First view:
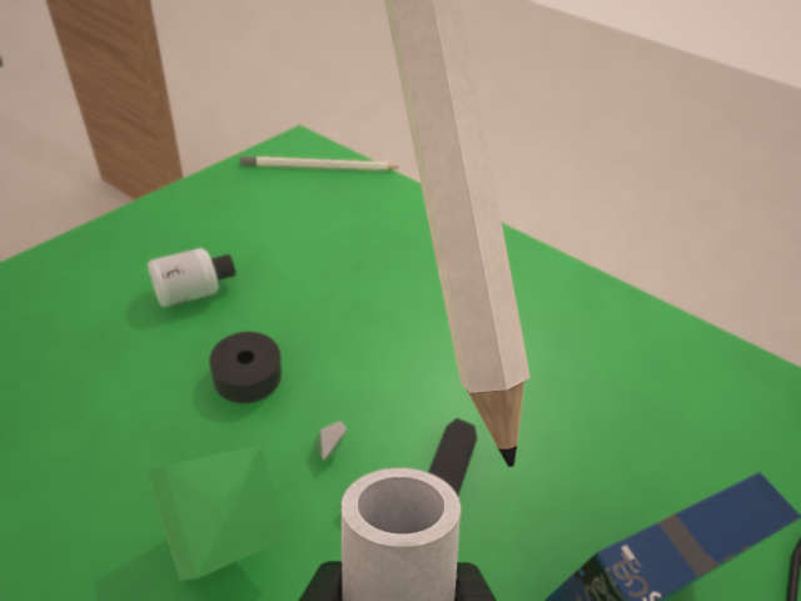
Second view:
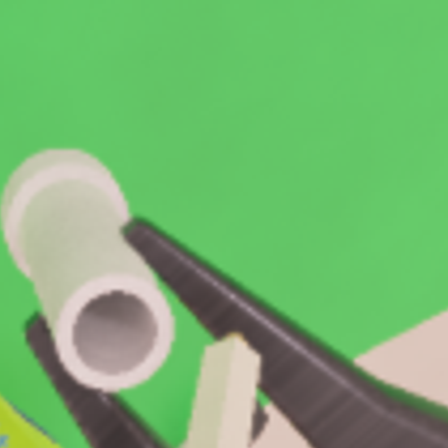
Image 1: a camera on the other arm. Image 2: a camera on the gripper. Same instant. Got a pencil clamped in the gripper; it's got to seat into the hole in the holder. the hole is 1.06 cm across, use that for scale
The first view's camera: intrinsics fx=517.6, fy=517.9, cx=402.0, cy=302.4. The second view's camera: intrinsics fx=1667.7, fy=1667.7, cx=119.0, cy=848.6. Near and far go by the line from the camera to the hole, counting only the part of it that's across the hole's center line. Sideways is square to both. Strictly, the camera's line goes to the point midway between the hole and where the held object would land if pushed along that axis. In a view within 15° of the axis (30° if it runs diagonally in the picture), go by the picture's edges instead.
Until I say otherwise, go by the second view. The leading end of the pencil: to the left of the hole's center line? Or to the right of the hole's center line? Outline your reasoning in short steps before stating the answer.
Leading end at (235, 334), hole at (115, 333)
Gap along the axis ≈ 10.0 mm
Pushed straight in, it lands at (217, 303)
Its miss has a component of 104.6 px to the right
Scale that way ≈ 8.3 px/mm
Offset = 104.6 / 8.3 = 12.6 mm
Answer: right
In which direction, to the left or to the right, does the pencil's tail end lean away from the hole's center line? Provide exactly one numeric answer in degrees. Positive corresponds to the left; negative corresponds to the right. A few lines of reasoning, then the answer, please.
Leading end at (235, 334)
20 mm back along its center line: (222, 408)
If it were straight, that would be at (276, 403)
The difference has a component of 50.0 px to the left
At about 9.39 px/mm, that's 50.0 / 9.39 = 5.3 mm
Its tail end leans asin(5.3 / 20) = 15° that way, so its leading end points to the right
Answer: 15
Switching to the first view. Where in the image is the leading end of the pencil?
(510, 465)
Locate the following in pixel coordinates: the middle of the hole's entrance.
(401, 503)
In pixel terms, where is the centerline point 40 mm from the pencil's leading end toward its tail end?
(435, 76)
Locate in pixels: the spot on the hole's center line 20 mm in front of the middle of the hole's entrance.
(405, 350)
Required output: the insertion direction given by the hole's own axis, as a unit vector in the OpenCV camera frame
[-0.03, 0.96, 0.29]
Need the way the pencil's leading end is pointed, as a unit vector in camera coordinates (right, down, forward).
[0.20, 0.97, 0.11]
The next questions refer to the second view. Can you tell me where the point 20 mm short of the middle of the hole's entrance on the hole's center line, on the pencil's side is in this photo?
(144, 399)
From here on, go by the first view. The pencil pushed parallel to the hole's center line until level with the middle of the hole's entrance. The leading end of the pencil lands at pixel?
(503, 543)
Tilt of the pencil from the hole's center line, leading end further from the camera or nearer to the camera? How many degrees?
nearer, 9°
